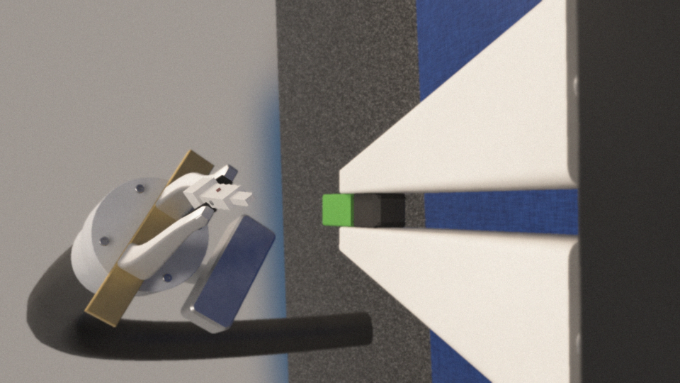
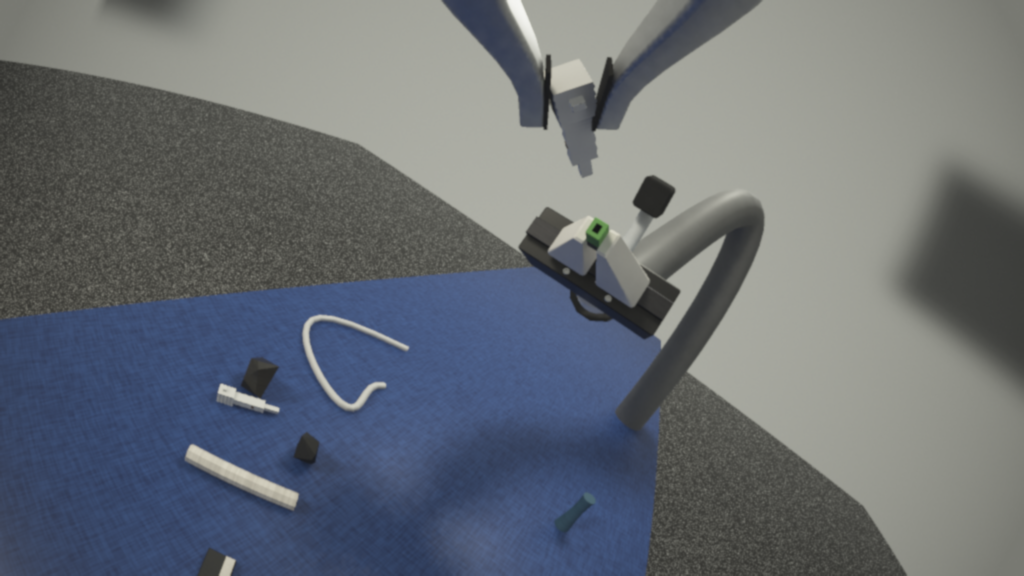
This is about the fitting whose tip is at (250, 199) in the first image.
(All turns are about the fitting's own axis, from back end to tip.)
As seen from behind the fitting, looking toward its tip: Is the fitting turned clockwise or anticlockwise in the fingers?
Anticlockwise
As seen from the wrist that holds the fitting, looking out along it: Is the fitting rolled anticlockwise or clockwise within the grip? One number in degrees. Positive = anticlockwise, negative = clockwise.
+18
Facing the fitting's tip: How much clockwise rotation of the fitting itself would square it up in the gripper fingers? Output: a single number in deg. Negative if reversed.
-18
